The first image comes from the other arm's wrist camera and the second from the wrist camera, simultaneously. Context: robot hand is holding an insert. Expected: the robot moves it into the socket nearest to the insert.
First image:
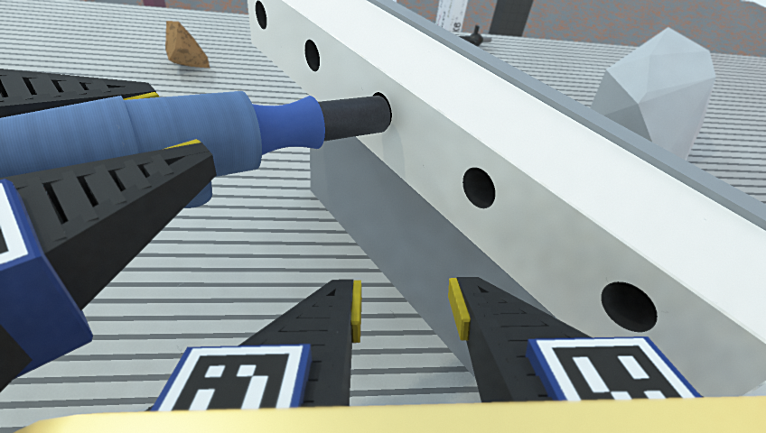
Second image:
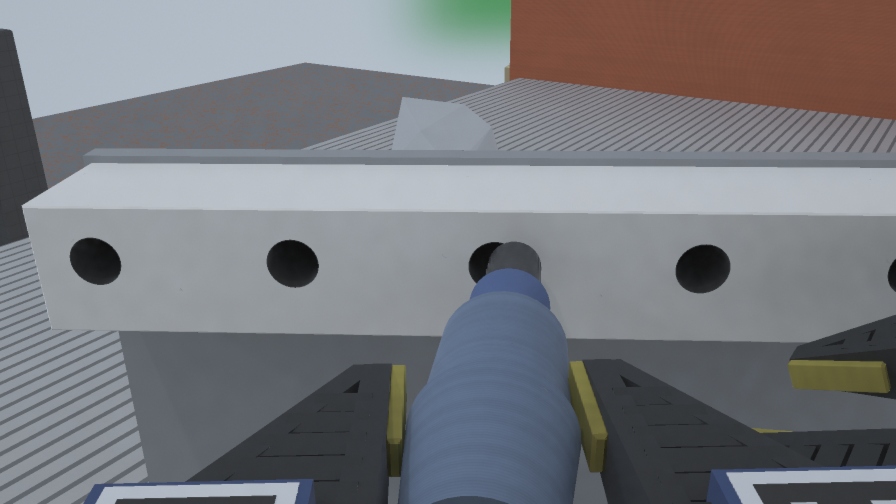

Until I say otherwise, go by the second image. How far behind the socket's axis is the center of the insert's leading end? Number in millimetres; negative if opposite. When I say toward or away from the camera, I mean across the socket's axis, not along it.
-1.2
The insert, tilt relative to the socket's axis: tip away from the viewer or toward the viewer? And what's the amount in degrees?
5° away
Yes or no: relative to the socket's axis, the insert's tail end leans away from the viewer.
No
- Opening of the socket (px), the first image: [380, 110]
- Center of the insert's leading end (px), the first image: [380, 114]
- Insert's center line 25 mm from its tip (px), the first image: [289, 125]
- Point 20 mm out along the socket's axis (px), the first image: [315, 128]
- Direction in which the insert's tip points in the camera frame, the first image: [0.83, -0.23, 0.51]
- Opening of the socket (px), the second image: [495, 266]
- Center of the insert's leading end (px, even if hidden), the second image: [514, 265]
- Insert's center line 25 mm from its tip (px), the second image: [507, 321]
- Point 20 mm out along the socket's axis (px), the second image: [495, 319]
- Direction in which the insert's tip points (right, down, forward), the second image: [0.12, -0.31, 0.94]
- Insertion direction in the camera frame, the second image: [0.05, -0.40, 0.92]
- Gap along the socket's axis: 2.8 mm
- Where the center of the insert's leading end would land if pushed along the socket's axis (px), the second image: [514, 259]
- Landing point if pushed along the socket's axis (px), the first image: [389, 111]
